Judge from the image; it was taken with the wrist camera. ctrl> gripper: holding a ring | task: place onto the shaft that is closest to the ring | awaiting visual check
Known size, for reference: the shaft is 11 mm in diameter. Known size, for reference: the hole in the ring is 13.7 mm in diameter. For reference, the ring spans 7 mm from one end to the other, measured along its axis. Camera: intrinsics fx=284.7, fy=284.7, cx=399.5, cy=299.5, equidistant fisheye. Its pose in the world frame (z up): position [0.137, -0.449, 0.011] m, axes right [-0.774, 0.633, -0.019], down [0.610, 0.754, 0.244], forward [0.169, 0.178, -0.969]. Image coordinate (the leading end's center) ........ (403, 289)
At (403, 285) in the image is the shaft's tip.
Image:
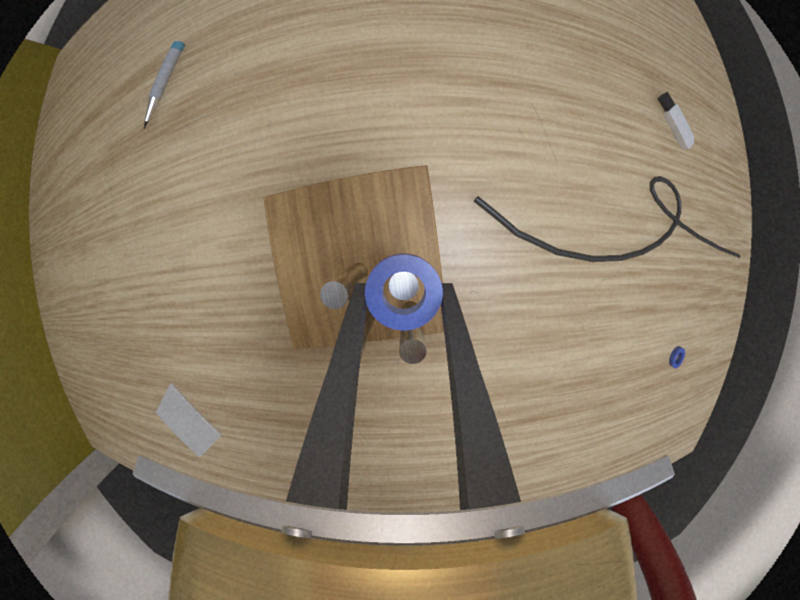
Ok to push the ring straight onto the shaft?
Not yet. Shift the ring 1.2 mm toward the bottom of the picture. Then guide it straight on.

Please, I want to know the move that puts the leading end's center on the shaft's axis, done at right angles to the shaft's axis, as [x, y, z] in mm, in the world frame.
[0.8, 0.9, 0.0]

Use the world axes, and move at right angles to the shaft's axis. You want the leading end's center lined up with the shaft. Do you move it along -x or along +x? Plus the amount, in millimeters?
0.8 mm +x

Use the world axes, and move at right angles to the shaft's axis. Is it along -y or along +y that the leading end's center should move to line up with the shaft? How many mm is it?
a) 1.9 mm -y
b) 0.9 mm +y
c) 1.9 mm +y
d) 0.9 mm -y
b

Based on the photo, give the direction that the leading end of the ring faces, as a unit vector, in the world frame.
[0.00, -0.01, -1.00]

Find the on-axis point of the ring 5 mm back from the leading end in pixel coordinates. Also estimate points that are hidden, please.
(403, 292)

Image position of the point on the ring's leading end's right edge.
(439, 289)

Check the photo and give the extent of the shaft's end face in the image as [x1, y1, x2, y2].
[389, 271, 418, 300]

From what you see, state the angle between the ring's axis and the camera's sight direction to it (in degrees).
13

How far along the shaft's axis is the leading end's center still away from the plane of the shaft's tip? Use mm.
Unclear when looking along the axis: about 5 to 17 mm. A look from the side would settle it.

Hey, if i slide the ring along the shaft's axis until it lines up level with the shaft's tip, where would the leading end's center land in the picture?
(403, 282)
